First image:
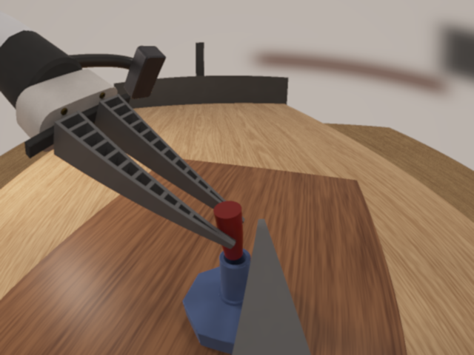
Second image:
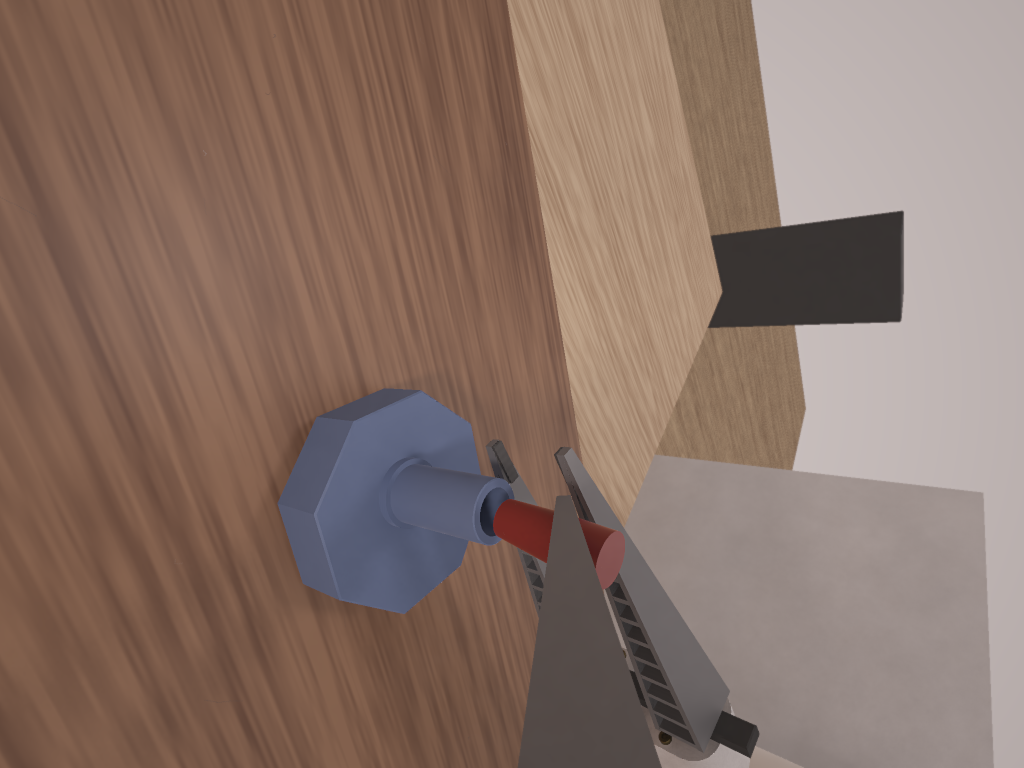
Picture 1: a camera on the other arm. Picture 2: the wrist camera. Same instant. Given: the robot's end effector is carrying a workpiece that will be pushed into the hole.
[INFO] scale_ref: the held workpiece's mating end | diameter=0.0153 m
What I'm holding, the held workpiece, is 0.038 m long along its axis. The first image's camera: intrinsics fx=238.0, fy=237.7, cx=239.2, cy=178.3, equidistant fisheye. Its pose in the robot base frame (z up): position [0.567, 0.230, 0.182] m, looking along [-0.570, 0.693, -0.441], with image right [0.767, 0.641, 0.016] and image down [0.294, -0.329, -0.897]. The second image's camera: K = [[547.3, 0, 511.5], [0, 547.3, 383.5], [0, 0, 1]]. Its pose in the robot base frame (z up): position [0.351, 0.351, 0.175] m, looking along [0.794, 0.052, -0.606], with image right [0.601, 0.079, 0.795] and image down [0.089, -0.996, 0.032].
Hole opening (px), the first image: (235, 257)
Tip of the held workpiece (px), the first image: (233, 252)
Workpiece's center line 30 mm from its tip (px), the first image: (228, 219)
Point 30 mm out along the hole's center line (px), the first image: (235, 222)
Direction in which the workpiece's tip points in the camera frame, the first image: [0.08, 0.86, 0.51]
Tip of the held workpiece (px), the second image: (506, 518)
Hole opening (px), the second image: (495, 511)
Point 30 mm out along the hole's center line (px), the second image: (576, 529)
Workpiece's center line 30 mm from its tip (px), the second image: (586, 550)
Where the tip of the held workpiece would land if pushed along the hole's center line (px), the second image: (494, 515)
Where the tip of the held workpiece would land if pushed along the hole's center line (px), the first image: (233, 257)

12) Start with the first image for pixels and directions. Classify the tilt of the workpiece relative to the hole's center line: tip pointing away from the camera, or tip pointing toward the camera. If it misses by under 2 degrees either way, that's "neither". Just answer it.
Away

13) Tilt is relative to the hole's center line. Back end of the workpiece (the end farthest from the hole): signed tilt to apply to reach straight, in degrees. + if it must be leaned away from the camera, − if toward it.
5°

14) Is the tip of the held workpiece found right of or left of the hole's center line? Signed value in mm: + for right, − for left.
-1

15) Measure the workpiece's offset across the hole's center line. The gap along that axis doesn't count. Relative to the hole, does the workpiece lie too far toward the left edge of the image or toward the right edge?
It lies too far toward the left edge.

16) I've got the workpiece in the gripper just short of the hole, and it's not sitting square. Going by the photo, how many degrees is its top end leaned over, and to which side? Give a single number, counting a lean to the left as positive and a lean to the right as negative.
5°

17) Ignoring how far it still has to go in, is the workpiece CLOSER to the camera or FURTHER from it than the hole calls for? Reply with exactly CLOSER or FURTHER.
CLOSER

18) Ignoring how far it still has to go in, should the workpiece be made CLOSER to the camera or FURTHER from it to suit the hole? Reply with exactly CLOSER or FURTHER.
FURTHER
